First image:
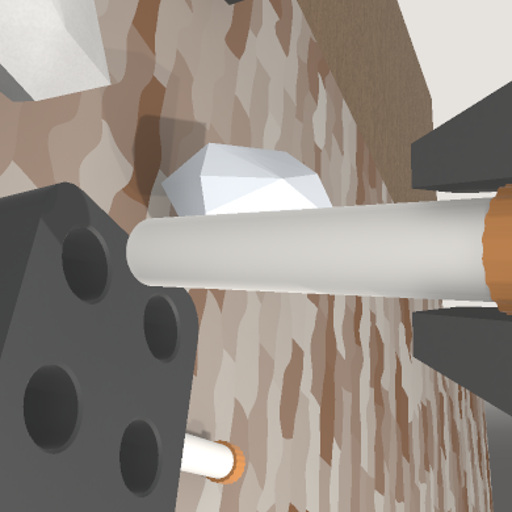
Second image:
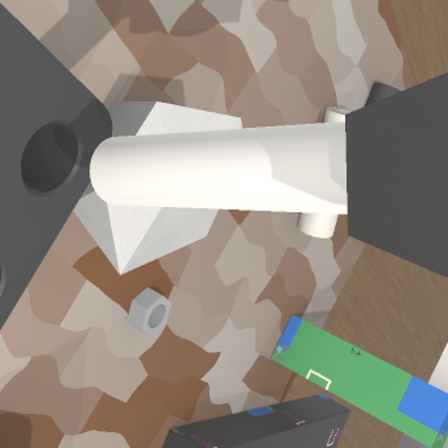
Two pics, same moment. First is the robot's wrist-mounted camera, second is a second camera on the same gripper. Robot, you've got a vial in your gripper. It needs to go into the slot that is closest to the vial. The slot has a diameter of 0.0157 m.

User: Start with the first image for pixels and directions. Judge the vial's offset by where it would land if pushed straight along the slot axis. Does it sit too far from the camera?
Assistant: No.
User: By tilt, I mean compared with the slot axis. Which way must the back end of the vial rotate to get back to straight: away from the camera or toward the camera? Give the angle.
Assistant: Away from the camera, 20°
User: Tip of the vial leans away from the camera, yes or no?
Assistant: Yes
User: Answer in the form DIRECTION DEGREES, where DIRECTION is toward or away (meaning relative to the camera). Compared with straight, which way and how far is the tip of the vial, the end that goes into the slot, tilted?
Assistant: away 20
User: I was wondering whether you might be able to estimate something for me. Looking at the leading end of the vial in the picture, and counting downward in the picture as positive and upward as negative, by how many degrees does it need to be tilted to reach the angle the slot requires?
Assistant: +6°
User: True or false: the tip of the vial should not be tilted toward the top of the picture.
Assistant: True
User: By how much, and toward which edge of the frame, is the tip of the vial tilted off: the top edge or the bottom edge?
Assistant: 6° toward the top edge
